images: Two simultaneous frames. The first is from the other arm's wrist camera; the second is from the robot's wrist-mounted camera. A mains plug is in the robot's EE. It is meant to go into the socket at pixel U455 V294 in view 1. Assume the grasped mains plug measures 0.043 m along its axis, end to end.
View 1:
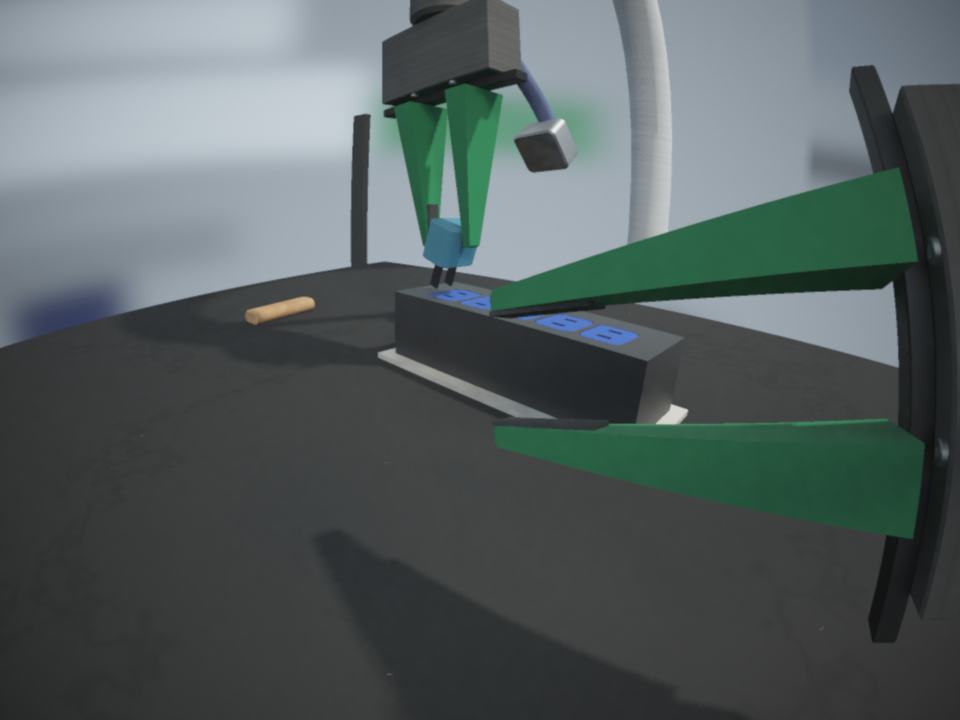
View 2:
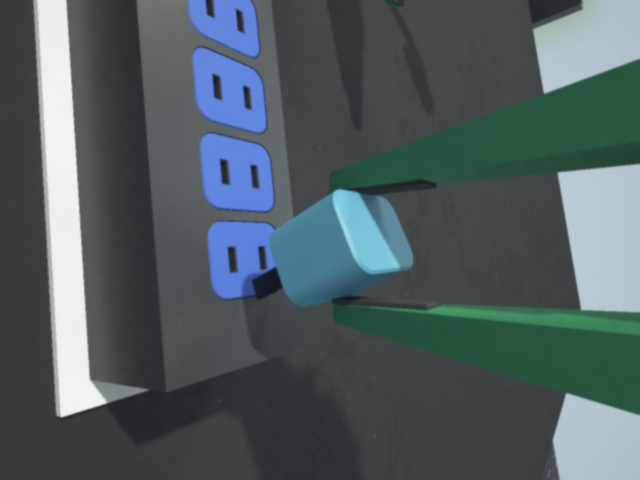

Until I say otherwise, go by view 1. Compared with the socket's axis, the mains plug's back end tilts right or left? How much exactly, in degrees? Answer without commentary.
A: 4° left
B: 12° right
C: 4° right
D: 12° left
B
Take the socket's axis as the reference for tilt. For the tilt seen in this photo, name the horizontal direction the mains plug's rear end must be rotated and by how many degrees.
Left, 12°
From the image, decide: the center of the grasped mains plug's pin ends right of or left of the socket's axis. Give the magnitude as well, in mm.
left, 9.5 mm
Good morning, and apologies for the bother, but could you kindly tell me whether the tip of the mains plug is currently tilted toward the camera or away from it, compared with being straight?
Away
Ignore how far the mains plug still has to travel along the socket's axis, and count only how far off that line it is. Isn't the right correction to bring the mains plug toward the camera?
Yes
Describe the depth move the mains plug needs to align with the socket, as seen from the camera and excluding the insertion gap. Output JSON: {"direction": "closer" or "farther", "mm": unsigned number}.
{"direction": "closer", "mm": 4.6}
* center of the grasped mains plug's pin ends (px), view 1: [440, 285]
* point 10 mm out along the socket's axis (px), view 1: [455, 279]
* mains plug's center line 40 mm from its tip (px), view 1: [456, 228]
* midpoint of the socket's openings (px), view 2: [248, 258]
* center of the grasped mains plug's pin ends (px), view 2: [270, 288]
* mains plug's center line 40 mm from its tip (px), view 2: [369, 234]
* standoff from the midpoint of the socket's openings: 4.9 mm
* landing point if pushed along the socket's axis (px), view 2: [259, 289]
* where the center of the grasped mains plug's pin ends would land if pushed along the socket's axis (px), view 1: [440, 292]
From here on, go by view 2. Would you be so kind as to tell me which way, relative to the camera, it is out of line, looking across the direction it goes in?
Away from the camera
